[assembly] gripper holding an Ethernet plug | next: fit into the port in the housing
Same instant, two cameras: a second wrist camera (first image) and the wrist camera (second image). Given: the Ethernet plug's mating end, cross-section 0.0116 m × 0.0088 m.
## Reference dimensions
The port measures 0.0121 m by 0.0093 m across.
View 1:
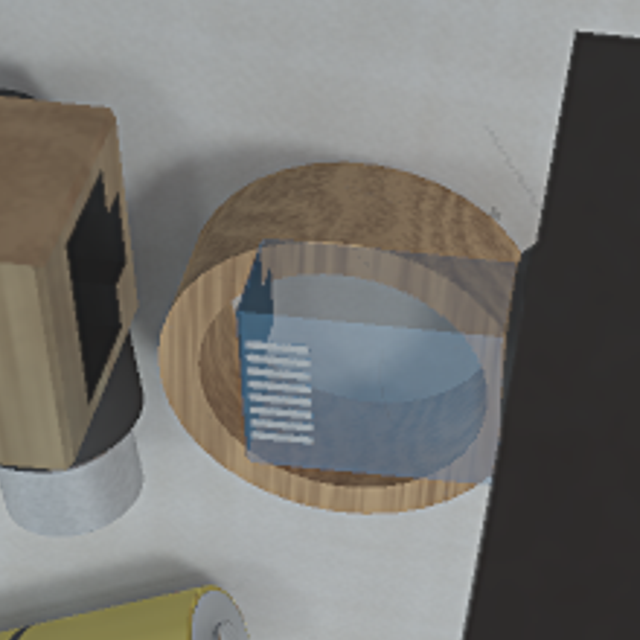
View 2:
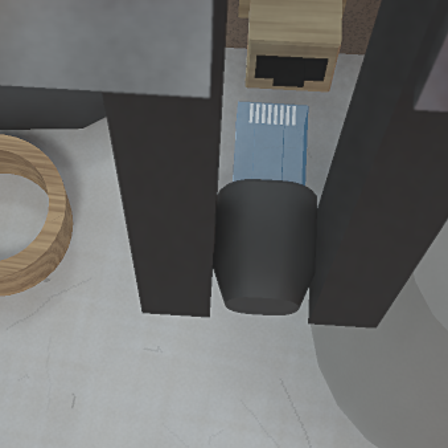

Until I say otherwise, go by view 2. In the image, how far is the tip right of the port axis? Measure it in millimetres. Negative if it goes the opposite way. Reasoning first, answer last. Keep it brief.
Tip at (271, 112), port at (290, 68)
Gap along the axis ≈ 9.0 mm
Pushed straight in, it lands at (274, 65)
Its miss has a component of 16.9 px left
Scale that way ≈ 5.88 px/mm
Offset = 16.9 / 5.88 = 2.9 mm
Final answer: -2.9
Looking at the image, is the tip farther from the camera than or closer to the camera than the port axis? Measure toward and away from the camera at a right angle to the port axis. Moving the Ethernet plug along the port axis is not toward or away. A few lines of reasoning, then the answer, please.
View 2: tip at (271, 112), port at (290, 68)
View 1: tip at (253, 350), port at (95, 288)
Let g be the gap along the axis, d the offset away from view 2's camera, and s the offset to the right in view 2
s ≈ -2.9 mm
In view 2 it looks 7.1 mm out along the axis: 0.84 g + 0.54 d + 0.01 s = 7.1
In view 1 it looks 2.7 mm across the axis (down is positive): -0.7 d - 0.71 s = 2.7
Solving: g = 9.1 mm, d = -0.9 mm
Final answer: closer
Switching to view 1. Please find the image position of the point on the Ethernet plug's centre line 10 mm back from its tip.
(425, 367)
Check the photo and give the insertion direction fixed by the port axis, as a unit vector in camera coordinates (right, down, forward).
[-0.99, -0.10, -0.04]
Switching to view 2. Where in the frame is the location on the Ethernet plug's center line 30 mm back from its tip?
(263, 281)
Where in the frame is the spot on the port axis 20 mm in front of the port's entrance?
(286, 175)
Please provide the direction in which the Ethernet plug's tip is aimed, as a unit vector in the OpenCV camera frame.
[0.07, -0.96, 0.27]
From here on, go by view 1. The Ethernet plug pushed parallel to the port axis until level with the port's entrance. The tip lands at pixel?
(96, 335)
